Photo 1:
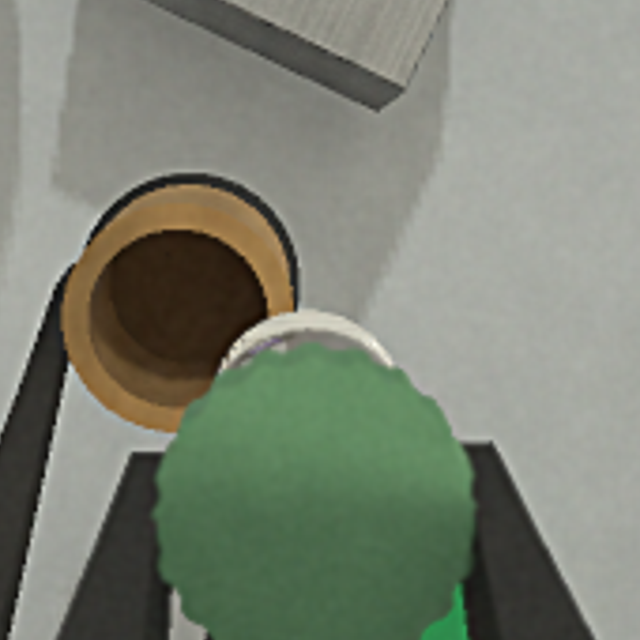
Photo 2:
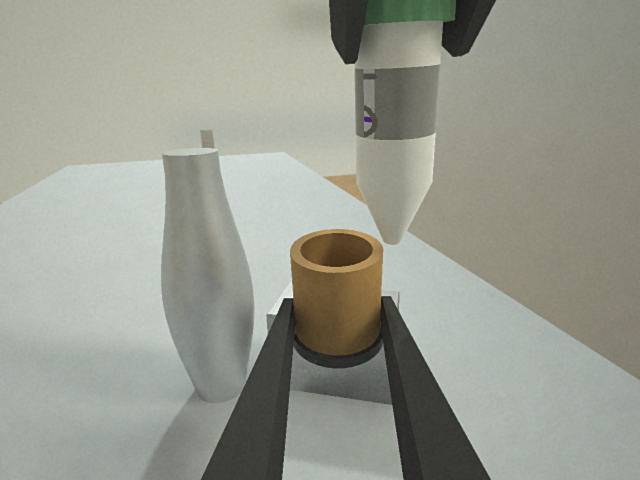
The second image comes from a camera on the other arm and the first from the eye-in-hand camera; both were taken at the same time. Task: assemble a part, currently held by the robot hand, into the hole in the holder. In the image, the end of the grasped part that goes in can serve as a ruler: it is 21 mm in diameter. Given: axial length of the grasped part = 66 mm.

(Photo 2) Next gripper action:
Shift the part 17.0 mm left and 1.0 mm farther from the camera. Then guide it straight in.
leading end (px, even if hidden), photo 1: (305, 374)
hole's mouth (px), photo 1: (178, 319)
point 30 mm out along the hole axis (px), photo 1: (163, 365)
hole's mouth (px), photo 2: (336, 248)
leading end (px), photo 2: (392, 241)
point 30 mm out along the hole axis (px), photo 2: (335, 153)
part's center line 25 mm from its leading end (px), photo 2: (394, 159)
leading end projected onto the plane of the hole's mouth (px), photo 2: (391, 251)
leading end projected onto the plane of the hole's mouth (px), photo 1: (304, 368)
